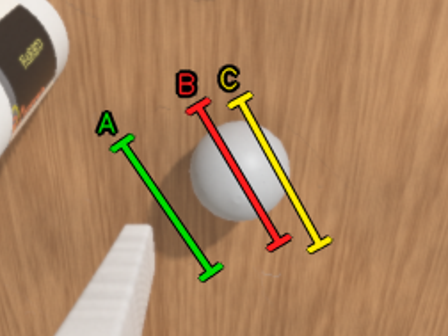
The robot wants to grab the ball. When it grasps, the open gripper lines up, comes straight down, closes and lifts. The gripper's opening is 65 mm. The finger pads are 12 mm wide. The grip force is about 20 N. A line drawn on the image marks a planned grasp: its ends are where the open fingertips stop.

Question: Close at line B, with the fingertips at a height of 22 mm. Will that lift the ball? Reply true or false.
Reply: true
